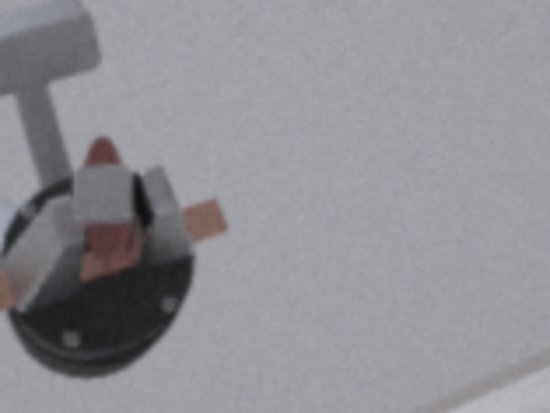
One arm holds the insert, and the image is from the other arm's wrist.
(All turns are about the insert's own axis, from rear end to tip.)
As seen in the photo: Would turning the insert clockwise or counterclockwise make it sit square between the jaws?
Counterclockwise

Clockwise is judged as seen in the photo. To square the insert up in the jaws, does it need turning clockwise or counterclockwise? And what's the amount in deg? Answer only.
Counterclockwise, 17 degrees

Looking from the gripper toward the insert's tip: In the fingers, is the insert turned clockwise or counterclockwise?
Counterclockwise
